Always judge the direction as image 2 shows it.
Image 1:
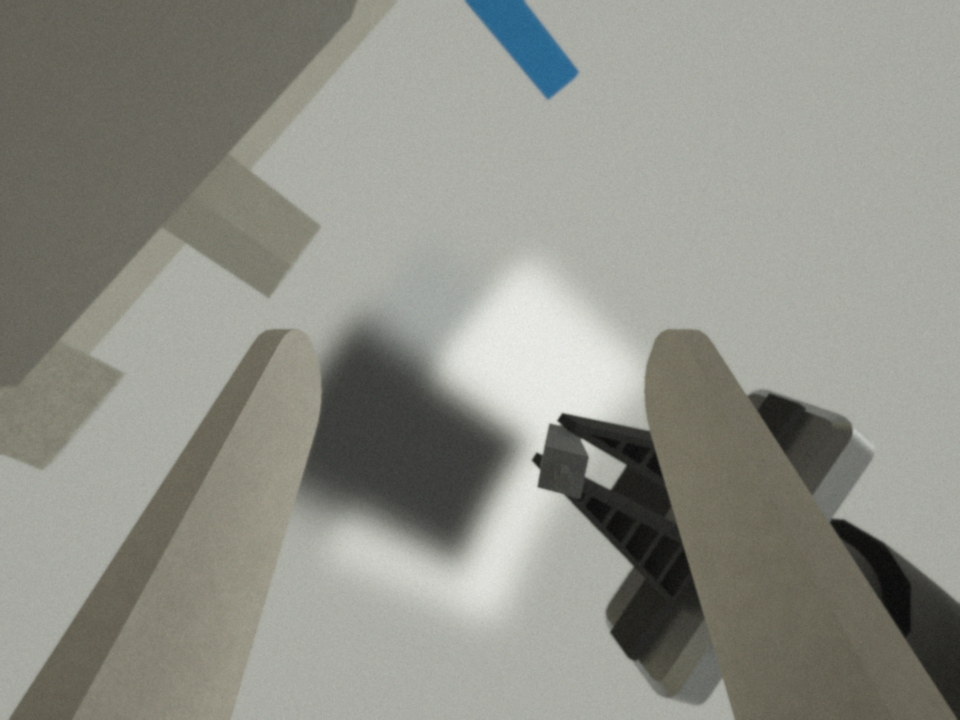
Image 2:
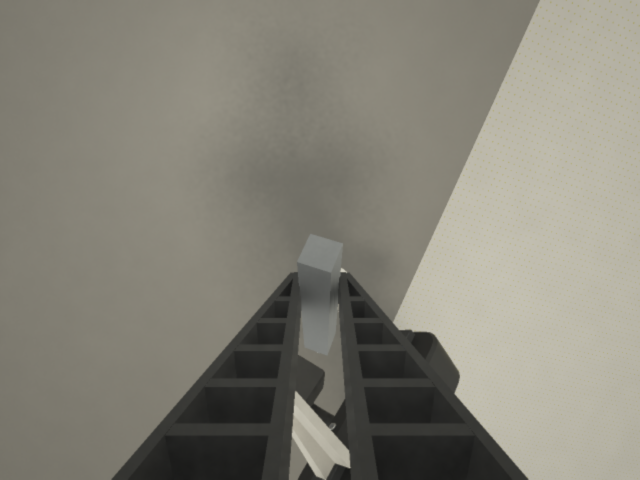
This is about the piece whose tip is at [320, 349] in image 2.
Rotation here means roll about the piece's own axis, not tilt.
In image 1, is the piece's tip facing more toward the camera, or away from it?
toward

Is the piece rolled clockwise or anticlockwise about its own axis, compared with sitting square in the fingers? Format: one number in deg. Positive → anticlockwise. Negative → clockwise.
-20

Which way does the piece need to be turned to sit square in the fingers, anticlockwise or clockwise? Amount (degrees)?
20° anticlockwise

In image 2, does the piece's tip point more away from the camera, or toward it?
away
